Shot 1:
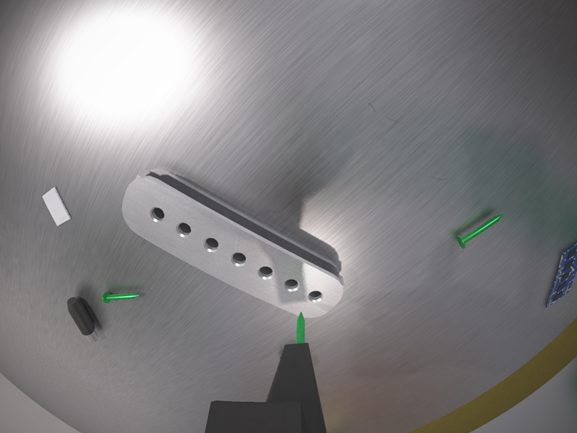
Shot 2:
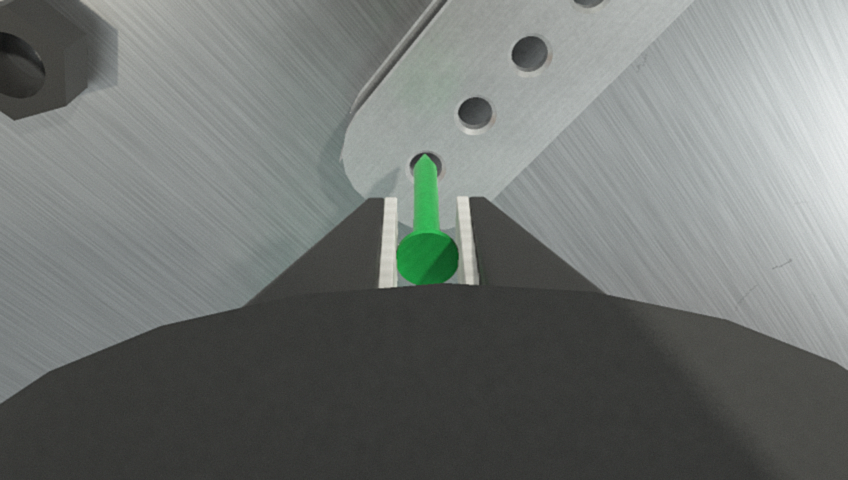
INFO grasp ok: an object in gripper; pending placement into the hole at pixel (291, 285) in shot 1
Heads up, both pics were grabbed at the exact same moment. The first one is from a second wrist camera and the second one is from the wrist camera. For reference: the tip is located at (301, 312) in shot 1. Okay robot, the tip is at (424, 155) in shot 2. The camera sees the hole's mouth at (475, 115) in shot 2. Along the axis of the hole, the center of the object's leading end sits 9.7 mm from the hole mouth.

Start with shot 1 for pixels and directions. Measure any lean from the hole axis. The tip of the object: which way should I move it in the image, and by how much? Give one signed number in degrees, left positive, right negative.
2°
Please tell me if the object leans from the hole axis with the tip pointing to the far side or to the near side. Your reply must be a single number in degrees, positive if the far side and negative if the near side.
0
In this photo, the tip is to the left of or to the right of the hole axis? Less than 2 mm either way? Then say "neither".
right
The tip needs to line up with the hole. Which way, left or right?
left
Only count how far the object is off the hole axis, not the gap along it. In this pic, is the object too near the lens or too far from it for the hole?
Too far
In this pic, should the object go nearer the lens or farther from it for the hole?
Nearer
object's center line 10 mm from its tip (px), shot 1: (300, 327)
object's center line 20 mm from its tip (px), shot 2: (426, 211)
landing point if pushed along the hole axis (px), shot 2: (424, 132)
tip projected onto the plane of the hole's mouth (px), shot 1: (300, 298)
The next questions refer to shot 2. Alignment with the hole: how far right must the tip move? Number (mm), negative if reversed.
9.8
